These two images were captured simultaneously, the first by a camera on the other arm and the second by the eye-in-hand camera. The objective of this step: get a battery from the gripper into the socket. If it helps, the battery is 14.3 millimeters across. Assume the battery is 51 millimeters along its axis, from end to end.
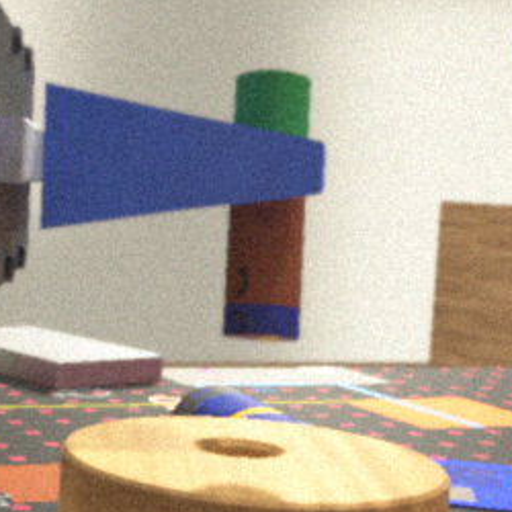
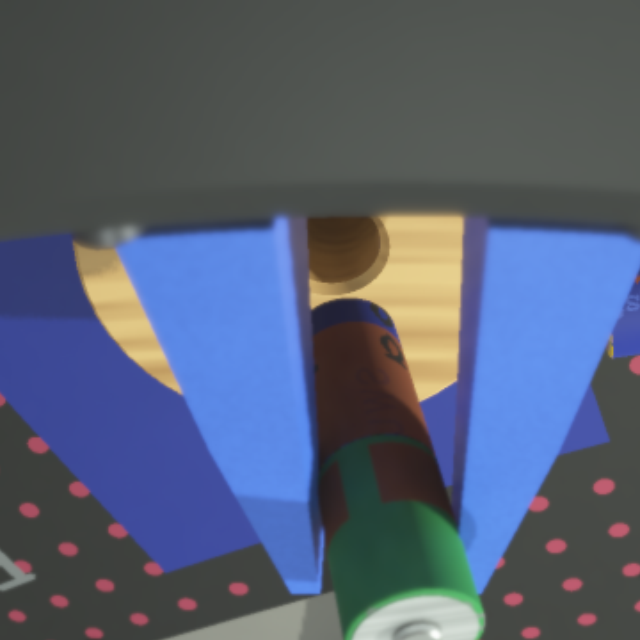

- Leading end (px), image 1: (260, 339)
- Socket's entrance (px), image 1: (239, 447)
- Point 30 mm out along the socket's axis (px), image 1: (249, 286)
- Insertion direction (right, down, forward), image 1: [-0.06, 1.00, 0.05]
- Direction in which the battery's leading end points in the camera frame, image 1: [-0.07, 0.99, -0.13]
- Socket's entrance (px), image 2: (330, 247)
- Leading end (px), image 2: (343, 339)
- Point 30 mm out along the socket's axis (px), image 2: (318, 367)
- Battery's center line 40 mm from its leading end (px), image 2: (397, 561)
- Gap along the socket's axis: 20 mm
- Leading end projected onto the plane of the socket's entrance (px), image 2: (348, 263)
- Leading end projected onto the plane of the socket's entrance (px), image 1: (253, 445)
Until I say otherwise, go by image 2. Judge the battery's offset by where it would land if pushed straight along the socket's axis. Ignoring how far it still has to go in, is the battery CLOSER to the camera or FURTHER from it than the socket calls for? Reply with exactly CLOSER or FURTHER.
FURTHER
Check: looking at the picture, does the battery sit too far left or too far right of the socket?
Too far right
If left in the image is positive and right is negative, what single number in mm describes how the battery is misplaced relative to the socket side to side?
-3 mm
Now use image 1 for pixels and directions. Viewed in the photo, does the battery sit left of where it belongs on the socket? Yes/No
No
